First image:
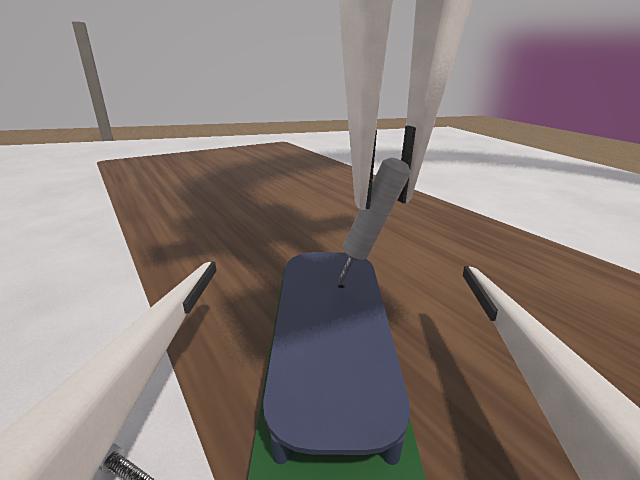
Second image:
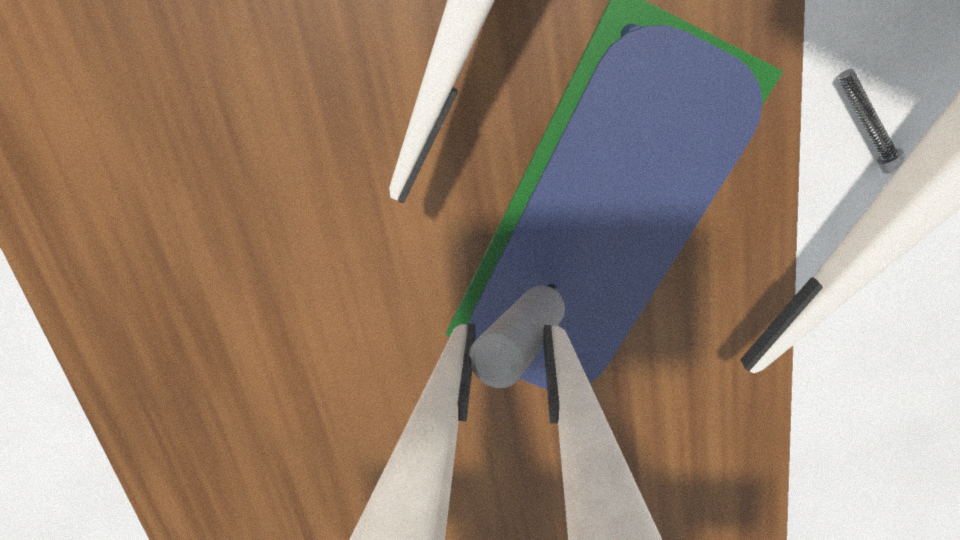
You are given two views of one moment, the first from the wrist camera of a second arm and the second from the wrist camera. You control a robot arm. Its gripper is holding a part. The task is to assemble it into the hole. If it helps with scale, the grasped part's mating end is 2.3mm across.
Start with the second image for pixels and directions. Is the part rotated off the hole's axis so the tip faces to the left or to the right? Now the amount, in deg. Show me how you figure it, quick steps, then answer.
Tip at (558, 289)
50 mm back along its center line: (504, 351)
If it were straight, that would be at (574, 400)
The difference has a component of 63.2 px to the left
At about 5.14 px/mm, that's 63.2 / 5.14 = 12.3 mm
Its back end leans asin(12.3 / 50) = 14° that way, so its tip points to the right
Answer: 14° right
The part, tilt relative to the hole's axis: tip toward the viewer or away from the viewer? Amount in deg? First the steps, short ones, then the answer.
Tip at (558, 289)
50 mm back along its center line: (504, 351)
If it were straight, that would be at (574, 400)
The difference has a component of 48.2 px toward the viewer
At about 4.35 px/mm, that's 48.2 / 4.35 = 11.1 mm
Its back end leans asin(11.1 / 50) = 13° that way, so its tip points away from the viewer
Answer: 13° away
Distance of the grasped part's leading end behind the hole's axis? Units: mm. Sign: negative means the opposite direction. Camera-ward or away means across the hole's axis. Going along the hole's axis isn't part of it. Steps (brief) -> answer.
The second image: tip at (558, 289), hole at (551, 289)
The first image: tip at (338, 285), hole at (341, 285)
Let g be the gap along the axis, d the offset away from the second image's camera, and s the offset to the right in the second image
s ≈ 2.0 mm
In the second image it looks 0.2 mm out along the axis: 0.44 g + 0.9 d - 0.01 s = 0.2
In the first image it looks 0.2 mm out along the axis: 0.82 g + 0.44 d - 0.35 s = 0.2
Solving: g = 1.3 mm, d = -0.4 mm
Answer: -0.4
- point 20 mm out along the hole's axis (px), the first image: (343, 244)
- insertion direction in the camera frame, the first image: [-0.02, 0.89, 0.45]
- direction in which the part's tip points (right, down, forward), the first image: [-0.35, 0.82, 0.46]
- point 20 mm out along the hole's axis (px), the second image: (555, 325)
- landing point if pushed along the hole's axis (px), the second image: (558, 287)
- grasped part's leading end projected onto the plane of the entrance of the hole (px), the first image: (338, 287)
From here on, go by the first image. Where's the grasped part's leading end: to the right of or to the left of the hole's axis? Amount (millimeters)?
1.3 mm left
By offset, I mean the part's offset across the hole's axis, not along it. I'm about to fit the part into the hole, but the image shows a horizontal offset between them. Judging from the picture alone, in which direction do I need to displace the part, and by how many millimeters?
Right, 1.3 mm.
